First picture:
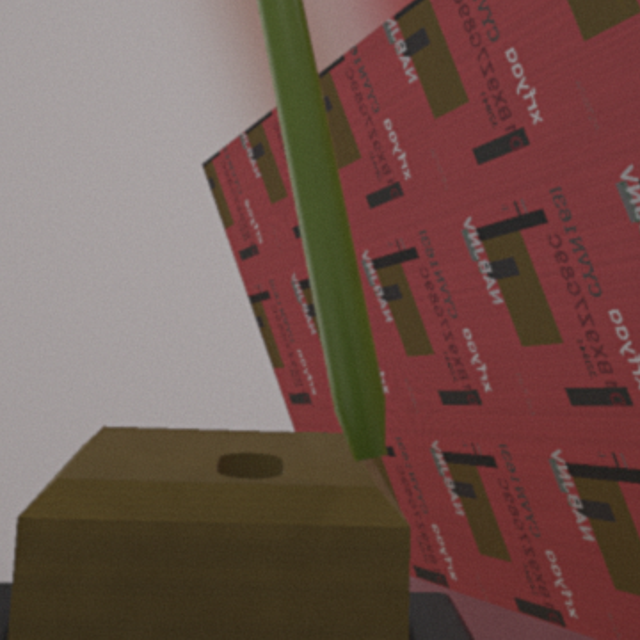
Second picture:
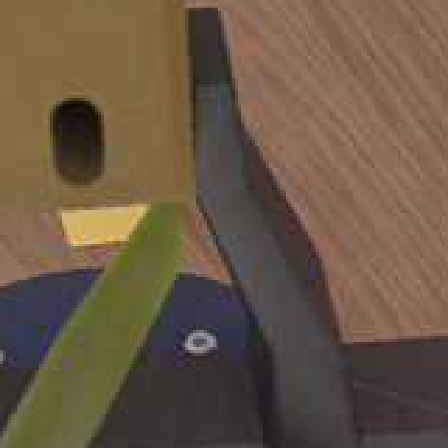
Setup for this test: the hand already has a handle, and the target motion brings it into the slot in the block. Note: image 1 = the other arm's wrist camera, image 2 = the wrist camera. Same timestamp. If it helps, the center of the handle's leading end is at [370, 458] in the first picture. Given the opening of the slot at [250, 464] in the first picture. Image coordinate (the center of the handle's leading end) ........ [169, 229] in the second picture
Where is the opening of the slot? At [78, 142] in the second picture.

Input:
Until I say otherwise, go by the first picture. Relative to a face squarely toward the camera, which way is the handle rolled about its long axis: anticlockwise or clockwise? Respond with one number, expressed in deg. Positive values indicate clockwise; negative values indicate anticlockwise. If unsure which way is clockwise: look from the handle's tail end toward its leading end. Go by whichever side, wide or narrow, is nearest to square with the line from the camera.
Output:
-4.7

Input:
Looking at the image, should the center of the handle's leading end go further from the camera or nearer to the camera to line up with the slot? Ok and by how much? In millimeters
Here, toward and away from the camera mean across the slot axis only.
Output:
9 mm further

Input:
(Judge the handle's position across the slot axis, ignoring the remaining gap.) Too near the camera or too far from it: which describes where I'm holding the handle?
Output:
Too near the camera.

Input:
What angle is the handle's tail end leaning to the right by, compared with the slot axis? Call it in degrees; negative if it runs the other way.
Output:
-12.8

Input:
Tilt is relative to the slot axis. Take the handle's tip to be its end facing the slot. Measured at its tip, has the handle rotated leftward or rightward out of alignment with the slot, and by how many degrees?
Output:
Rightward, 12.8°

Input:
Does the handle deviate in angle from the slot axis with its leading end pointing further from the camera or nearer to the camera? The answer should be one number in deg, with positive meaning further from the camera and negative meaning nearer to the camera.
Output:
-10.9
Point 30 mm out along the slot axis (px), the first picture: [264, 125]
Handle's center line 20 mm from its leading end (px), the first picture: [321, 212]
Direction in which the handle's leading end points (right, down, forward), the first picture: [0.18, 0.93, -0.32]
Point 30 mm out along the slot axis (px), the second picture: [76, 275]
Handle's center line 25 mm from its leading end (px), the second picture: [125, 303]
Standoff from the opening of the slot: 3 mm
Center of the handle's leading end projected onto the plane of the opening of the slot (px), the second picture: [168, 217]
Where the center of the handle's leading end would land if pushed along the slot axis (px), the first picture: [369, 495]

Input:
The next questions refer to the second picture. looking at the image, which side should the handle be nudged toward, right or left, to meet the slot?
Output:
left

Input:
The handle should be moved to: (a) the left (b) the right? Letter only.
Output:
a
